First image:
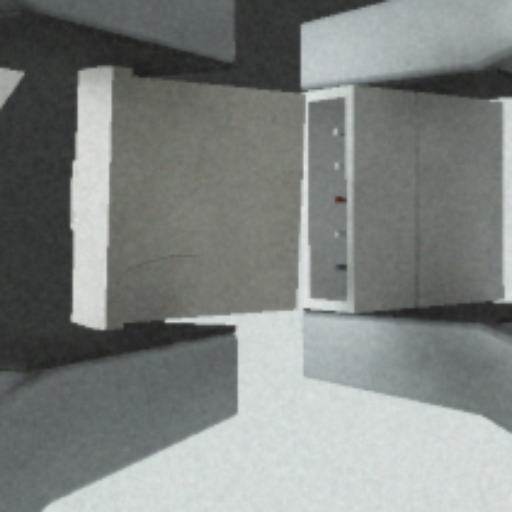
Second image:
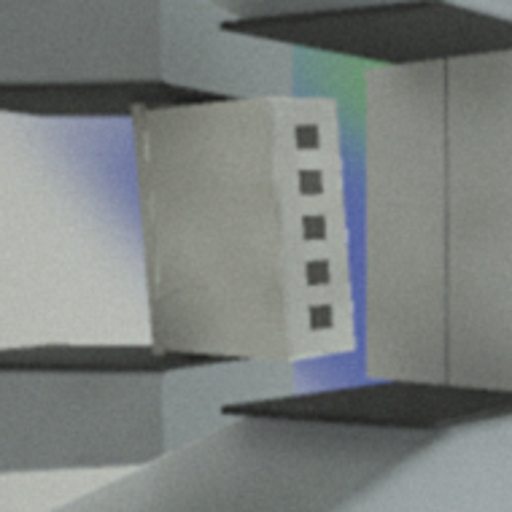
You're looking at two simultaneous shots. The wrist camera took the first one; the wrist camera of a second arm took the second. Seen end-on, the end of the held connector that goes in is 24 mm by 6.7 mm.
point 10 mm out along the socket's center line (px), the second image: (346, 225)
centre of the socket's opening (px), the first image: (327, 199)
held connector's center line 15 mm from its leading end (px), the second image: (224, 228)
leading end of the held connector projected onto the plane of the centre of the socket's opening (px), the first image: (347, 201)
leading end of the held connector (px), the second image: (314, 227)
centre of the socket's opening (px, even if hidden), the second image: (414, 224)
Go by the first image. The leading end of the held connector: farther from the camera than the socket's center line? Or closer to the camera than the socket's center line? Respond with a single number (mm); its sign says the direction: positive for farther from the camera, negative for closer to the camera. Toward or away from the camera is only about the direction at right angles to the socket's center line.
-3.8
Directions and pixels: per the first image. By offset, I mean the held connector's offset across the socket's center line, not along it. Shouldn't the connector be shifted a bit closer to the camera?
No
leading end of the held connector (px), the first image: (285, 200)
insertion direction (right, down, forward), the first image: [0.73, -0.02, 0.68]
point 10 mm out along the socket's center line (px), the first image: (260, 199)
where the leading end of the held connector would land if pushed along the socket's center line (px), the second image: (377, 226)
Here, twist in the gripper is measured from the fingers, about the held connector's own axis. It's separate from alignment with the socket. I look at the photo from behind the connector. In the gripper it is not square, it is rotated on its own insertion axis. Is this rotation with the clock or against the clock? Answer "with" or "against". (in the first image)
with
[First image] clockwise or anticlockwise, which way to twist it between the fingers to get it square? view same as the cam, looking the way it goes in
anticlockwise
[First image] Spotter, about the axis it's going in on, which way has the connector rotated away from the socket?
Clockwise
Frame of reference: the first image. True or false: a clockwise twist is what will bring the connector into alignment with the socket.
False
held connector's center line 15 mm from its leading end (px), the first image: (168, 199)
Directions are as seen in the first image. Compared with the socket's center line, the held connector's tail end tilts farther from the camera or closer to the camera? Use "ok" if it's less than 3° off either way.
ok
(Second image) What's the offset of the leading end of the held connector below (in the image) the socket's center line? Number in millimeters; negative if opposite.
+0.1
